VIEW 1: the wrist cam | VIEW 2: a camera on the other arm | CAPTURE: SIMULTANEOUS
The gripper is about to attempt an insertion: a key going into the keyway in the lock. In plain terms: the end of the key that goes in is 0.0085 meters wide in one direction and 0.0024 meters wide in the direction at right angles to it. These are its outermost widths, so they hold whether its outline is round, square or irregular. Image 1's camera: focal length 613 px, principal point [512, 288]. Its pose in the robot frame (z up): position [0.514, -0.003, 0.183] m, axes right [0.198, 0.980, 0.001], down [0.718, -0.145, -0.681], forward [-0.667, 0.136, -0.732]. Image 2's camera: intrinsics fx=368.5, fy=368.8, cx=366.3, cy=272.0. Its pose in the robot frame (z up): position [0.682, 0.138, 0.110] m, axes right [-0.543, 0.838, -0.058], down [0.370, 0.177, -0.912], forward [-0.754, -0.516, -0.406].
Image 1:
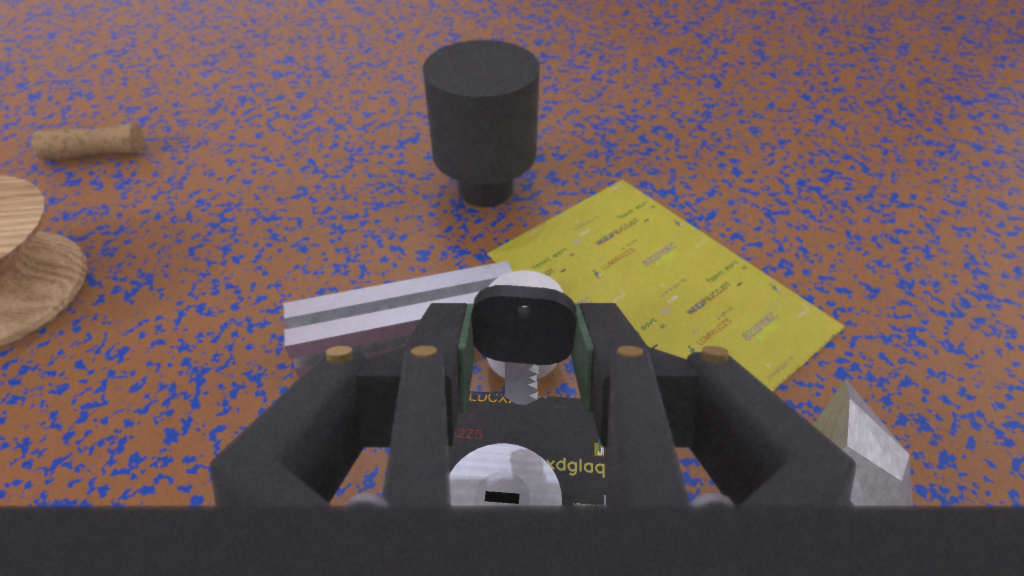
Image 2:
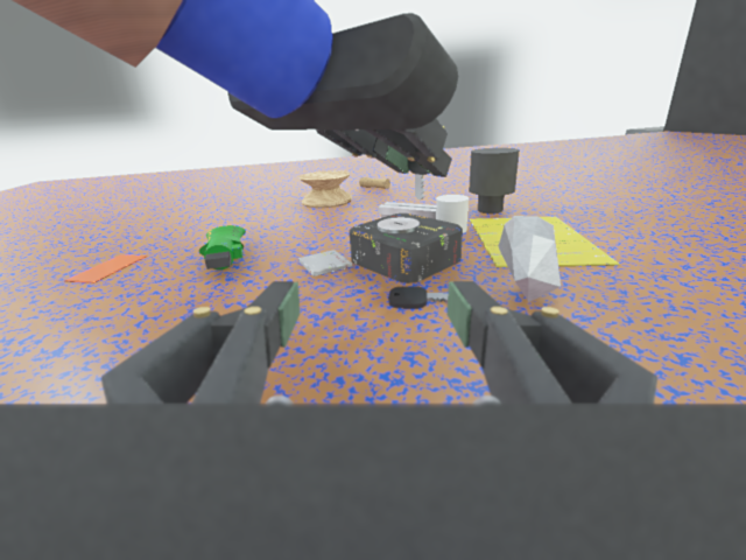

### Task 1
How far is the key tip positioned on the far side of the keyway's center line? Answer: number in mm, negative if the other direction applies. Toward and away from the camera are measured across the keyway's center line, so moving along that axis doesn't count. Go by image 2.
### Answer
12.5
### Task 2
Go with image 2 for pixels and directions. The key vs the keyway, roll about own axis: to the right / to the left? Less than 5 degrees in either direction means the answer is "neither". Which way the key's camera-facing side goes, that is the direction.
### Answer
neither
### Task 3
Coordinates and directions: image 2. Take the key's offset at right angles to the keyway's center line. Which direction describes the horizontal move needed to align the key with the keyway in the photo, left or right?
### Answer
Left
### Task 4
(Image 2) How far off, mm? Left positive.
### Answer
-16.5 mm
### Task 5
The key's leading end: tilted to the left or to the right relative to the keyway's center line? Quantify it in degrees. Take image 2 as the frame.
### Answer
left, 0.6 degrees
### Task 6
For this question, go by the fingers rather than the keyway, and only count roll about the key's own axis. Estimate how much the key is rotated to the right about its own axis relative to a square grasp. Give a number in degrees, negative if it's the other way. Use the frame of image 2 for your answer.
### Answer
-5.6
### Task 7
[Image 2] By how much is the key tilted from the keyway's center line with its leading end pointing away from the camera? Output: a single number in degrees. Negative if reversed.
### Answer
-0.3
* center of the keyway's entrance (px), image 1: [502, 497]
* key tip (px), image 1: [521, 400]
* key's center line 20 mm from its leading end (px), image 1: [522, 354]
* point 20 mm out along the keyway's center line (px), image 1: [501, 461]
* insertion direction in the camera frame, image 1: [0.00, 0.68, 0.73]
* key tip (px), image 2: [419, 199]
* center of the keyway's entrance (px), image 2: [398, 223]
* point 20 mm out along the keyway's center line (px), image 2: [397, 197]
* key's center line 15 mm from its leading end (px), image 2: [420, 179]
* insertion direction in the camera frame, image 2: [0.06, 0.91, 0.41]
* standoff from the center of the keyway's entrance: 14.7 mm
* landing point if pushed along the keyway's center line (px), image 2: [419, 218]
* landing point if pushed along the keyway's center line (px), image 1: [520, 429]
